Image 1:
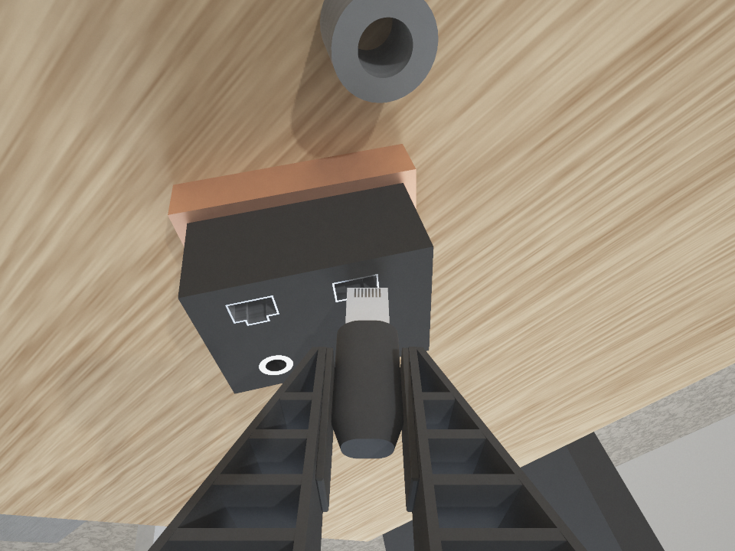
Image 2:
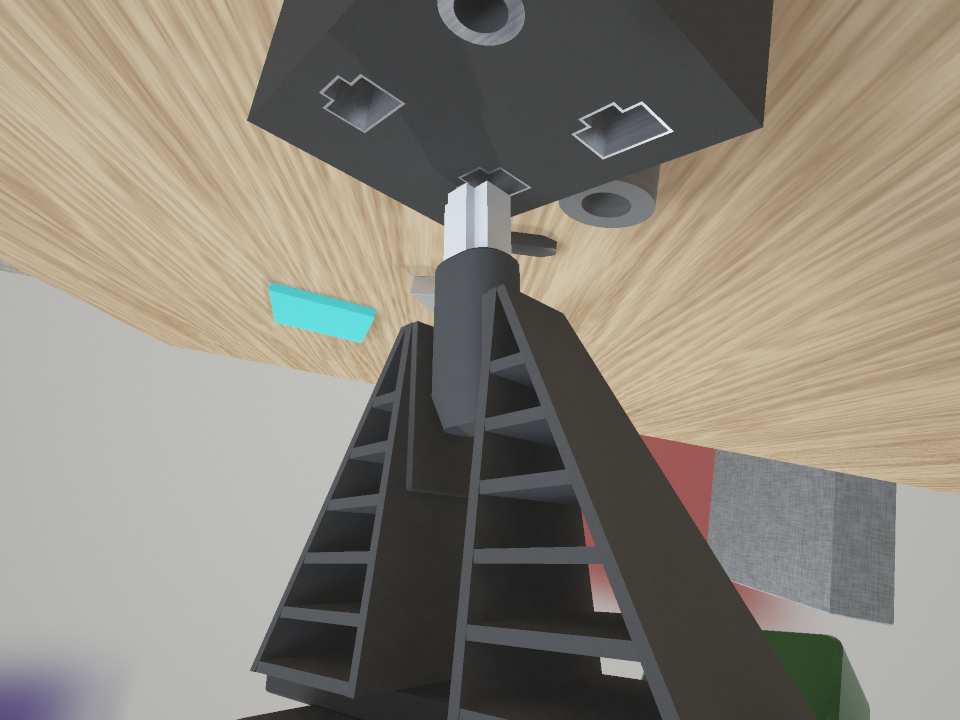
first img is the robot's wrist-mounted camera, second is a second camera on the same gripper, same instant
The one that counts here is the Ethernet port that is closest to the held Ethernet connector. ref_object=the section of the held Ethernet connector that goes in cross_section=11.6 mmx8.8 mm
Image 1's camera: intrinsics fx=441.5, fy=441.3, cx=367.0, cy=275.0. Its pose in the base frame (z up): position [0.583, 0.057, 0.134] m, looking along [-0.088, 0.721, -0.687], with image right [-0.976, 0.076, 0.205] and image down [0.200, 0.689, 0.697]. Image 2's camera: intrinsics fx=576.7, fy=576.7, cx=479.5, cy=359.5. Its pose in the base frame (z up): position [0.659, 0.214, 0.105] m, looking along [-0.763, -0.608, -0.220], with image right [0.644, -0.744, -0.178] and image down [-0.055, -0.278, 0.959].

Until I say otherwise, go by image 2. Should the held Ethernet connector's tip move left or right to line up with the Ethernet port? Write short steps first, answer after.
Tip at (477, 199), Ethernet port at (492, 187)
Gap along the axis ≈ 2.5 mm
Pushed straight in, it lands at (479, 188)
Its miss has a component of 13.1 px left
Scale that way ≈ 5.06 px/mm
Offset = 13.1 / 5.06 = 2.6 mm
Answer: right
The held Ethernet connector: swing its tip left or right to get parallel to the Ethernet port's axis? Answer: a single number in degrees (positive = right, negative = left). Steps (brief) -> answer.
Tip at (477, 199)
30 mm back along its center line: (476, 340)
If it were straight, that would be at (448, 344)
The difference has a component of 27.2 px right
At about 5.45 px/mm, that's 27.2 / 5.45 = 5.0 mm
Its tail end leans asin(5.0 / 30) = 10° that way, so its tip points left
Answer: +10
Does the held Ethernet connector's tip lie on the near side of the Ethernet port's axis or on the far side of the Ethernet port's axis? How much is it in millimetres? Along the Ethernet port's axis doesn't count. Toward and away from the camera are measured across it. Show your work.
Image 2: tip at (477, 199), Ethernet port at (492, 187)
Image 1: tip at (367, 295), Ethernet port at (356, 288)
Let g be the gap along the axis, d the offset away from image 2's camera, and s the offset to the right in image 2
s ≈ -2.6 mm
In image 2 it looks 2.9 mm out along the axis: 0.87 g + 0.49 d + 0.01 s = 2.9
In image 1 it looks 2.6 mm across the axis (right is positive): 0.85 d - 0.52 s = 2.6
Solving: g = 2.5 mm, d = 1.5 mm
Answer: 1.5 mm to the far side
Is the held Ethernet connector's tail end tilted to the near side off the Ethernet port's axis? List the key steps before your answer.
If it were straight, the held Ethernet connector would be seen about 62° from end-on
It's seen about 55° from end-on
Its tail end leans 62 - 55 = 7° to the near side, so its tip points to the far side
Answer: yes
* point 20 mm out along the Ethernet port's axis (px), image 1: (370, 342)
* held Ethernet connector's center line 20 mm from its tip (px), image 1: (367, 350)
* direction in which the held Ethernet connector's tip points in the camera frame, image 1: [0.00, -0.68, 0.73]
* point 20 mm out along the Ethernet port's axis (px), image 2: (474, 281)
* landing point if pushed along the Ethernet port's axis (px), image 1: (365, 289)
